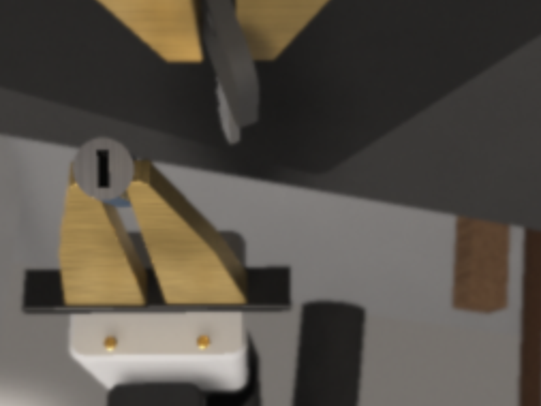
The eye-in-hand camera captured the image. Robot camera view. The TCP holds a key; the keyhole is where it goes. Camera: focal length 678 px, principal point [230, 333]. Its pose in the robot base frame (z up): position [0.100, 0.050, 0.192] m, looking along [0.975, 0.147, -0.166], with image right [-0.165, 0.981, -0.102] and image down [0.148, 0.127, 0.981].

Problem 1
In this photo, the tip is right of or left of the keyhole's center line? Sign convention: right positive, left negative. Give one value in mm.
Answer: +29.0

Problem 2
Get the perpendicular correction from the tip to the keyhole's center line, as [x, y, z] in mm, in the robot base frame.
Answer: [7.4, -27.1, 11.1]

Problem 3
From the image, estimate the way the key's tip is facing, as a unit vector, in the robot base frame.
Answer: [0.97, 0.17, -0.16]

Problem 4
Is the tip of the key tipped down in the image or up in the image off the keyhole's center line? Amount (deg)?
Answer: down, 8°

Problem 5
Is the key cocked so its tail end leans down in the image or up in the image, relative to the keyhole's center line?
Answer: up

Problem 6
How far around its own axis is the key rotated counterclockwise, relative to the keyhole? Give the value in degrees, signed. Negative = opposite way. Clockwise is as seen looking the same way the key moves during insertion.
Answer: +20

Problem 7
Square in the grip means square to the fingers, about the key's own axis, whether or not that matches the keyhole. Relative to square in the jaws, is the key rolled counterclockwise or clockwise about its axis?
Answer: counterclockwise

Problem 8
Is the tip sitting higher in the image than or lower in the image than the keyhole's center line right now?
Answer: higher

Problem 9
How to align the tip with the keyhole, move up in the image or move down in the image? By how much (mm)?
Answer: down, 8.7 mm
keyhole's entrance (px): [103, 169]
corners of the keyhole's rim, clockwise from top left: [96, 150], [108, 149], [110, 188], [97, 188]
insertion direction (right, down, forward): [0.01, -0.12, 0.99]
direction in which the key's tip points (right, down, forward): [0.02, 0.01, 1.00]

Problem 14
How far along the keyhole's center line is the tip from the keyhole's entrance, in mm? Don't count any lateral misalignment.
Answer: Hard to tell when looking along the axis: probably 0 to 9 mm. A side view would settle it.
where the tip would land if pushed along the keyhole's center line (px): [229, 130]
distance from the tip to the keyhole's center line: 30.3 mm
